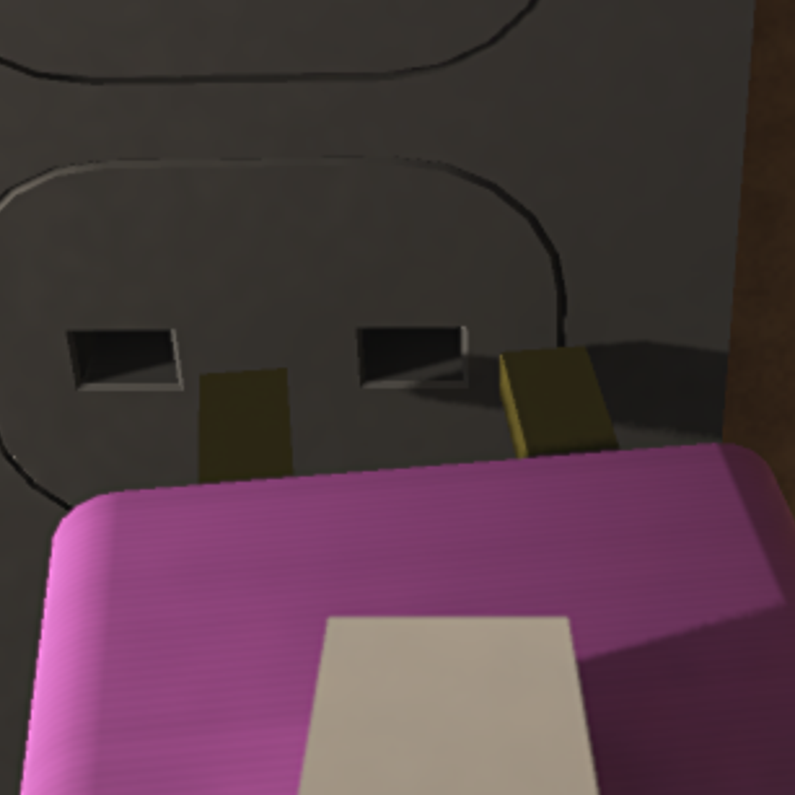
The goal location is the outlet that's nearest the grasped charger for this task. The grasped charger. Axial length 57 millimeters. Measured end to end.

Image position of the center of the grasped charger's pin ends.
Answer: [394, 377]
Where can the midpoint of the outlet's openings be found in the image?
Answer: [268, 359]
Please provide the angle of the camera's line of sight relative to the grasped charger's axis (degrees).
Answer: 37
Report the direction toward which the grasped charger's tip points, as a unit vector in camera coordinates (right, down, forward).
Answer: [-0.12, -0.45, 0.89]
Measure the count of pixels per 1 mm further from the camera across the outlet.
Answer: 10.2
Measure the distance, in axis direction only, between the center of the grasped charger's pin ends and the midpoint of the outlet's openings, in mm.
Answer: 4
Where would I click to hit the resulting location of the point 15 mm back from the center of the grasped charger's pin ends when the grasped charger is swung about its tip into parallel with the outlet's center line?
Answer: [383, 526]
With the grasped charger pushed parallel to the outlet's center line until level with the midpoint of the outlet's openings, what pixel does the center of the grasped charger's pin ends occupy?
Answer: [396, 347]
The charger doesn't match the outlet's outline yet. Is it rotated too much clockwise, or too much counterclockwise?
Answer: It's rotated too much clockwise.
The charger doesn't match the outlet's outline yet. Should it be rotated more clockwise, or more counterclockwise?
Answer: It should be rotated more counterclockwise.
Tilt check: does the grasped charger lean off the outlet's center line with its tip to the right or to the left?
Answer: Left
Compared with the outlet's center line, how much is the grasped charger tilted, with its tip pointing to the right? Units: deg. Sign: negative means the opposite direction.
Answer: -8
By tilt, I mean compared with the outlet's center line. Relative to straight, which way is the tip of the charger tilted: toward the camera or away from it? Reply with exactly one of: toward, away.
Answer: away
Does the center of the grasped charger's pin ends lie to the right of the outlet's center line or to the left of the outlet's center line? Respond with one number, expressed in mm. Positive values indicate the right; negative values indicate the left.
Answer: 10
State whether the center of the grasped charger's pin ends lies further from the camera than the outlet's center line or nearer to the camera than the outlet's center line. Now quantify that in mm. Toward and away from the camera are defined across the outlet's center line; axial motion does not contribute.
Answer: 3 mm nearer
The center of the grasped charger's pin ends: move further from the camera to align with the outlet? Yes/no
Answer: Yes
